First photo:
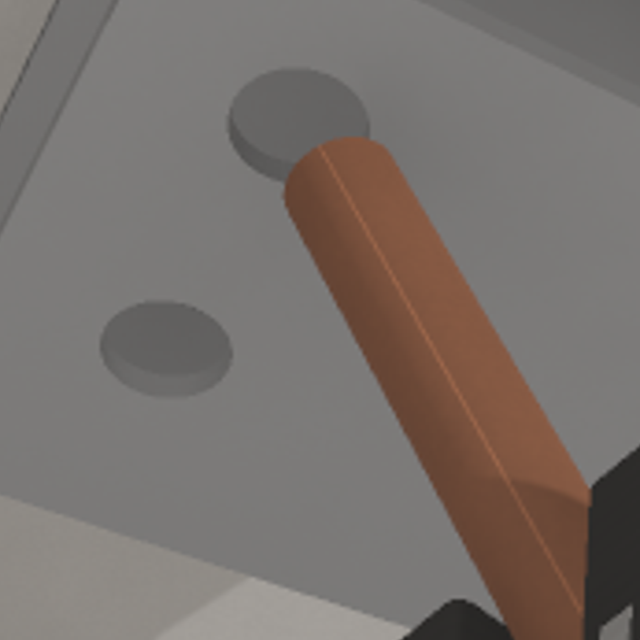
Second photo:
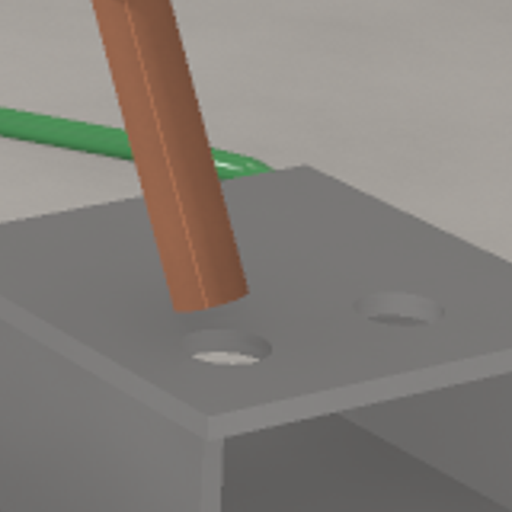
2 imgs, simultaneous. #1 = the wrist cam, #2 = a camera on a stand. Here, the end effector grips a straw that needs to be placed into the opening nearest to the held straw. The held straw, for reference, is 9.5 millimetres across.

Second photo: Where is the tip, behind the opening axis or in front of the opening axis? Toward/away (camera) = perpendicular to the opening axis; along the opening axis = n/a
behind

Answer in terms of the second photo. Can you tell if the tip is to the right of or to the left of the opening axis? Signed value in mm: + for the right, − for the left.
-2.0

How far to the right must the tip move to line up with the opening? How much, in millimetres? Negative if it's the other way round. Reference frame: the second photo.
2.0

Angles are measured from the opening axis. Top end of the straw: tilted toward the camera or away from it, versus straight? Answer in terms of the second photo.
Away

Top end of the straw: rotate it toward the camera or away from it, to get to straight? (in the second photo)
Toward

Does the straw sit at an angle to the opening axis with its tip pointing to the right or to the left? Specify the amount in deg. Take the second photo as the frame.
right, 17°
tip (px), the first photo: [340, 185]
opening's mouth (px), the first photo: [299, 127]
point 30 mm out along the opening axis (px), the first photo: [286, 375]
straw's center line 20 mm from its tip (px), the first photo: [431, 346]
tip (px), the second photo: [211, 301]
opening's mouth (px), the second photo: [225, 346]
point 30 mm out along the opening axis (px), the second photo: [235, 111]
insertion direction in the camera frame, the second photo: [-0.01, 0.98, 0.20]
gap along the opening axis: 4.3 mm
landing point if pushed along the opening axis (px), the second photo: [210, 334]
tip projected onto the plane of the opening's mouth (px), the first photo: [341, 153]

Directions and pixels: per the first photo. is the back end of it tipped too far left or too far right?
right

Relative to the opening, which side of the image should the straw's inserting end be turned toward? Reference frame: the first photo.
Right
